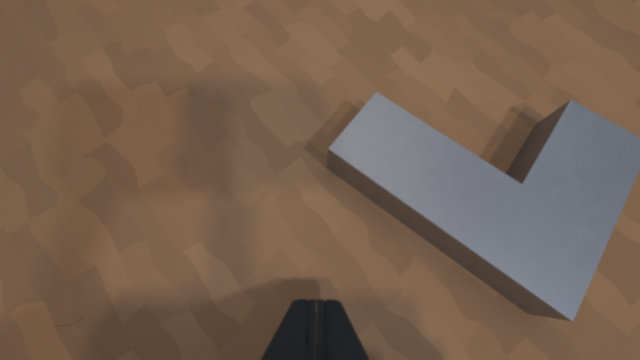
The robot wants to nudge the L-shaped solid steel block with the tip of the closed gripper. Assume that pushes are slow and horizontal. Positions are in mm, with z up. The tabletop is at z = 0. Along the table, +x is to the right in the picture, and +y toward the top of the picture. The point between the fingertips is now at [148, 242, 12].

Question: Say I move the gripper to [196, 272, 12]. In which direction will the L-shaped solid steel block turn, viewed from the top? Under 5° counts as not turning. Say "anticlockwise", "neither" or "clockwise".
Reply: neither

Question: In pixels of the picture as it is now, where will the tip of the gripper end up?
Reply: [456, 209]

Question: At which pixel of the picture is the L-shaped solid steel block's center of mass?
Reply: [487, 190]

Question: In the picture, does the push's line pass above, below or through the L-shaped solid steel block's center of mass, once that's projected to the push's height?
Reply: Through it

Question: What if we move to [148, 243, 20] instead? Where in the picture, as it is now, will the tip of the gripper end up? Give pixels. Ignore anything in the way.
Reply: [316, 302]
